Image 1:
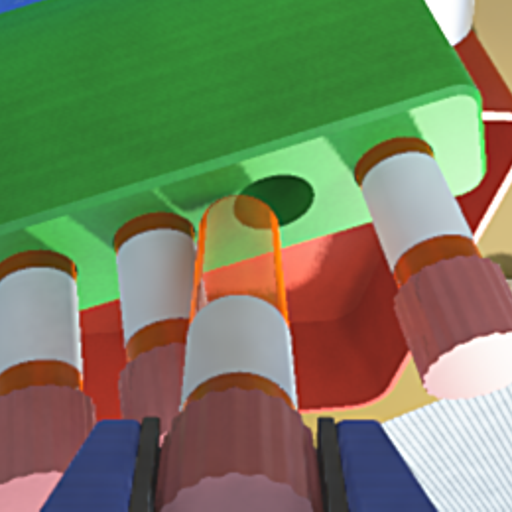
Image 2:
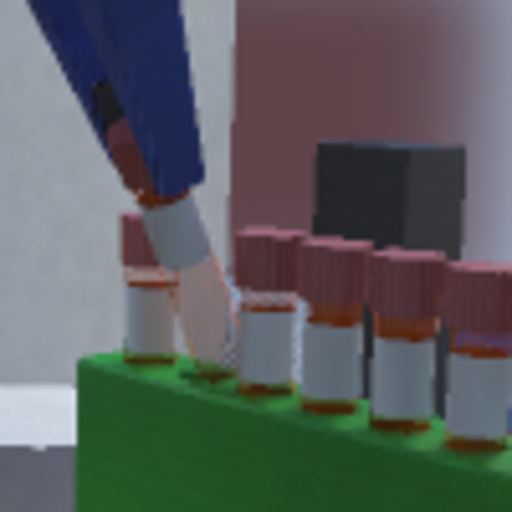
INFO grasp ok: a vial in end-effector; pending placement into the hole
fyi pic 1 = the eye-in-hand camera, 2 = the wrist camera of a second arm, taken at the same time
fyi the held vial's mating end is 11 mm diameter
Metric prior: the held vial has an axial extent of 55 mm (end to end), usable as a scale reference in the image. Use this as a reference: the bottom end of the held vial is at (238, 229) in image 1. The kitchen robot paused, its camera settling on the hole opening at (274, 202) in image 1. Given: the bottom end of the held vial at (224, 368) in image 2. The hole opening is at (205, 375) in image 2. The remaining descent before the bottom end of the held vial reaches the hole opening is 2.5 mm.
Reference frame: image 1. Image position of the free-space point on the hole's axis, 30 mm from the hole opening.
(331, 405)
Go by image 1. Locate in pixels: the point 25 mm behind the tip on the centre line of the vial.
(238, 330)
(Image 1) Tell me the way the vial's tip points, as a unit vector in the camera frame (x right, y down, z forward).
[0.00, -0.25, 0.97]
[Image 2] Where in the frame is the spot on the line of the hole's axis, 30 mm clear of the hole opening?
(210, 227)
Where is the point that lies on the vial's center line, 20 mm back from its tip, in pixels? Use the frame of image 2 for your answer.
(196, 285)
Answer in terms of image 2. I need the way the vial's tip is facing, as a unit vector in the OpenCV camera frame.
[0.28, 0.80, 0.52]
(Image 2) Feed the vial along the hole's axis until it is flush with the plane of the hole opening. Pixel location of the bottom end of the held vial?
(224, 380)
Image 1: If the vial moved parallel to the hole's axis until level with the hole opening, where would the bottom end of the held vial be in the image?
(235, 215)
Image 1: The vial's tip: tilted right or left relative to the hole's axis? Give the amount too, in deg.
5.1° right
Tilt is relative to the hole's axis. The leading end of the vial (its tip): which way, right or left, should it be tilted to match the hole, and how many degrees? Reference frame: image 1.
Left, 5.1°
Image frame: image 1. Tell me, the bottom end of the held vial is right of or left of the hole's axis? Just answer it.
left
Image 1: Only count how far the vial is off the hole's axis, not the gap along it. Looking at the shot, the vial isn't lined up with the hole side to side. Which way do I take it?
Right
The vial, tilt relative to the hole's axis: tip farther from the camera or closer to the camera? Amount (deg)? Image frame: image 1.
27.9° farther
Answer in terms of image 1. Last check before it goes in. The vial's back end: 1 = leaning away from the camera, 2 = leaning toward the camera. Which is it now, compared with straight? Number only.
2
